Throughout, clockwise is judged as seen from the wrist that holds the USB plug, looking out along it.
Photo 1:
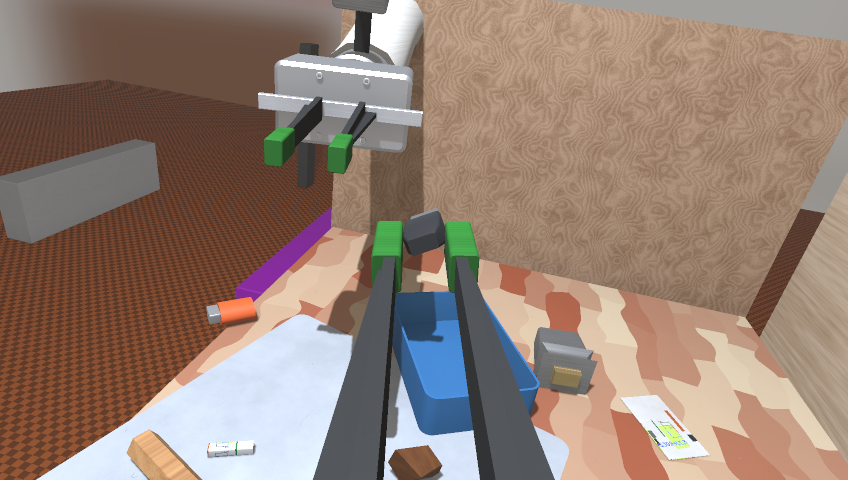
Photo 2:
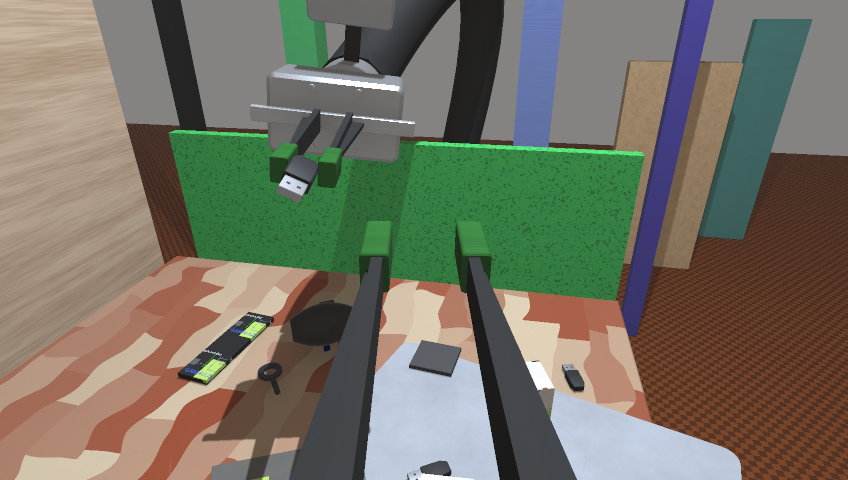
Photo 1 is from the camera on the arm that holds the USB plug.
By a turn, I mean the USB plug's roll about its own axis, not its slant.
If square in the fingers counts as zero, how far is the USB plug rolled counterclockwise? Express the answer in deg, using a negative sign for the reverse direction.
20
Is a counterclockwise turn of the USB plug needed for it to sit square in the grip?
no
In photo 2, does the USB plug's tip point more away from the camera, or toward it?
toward
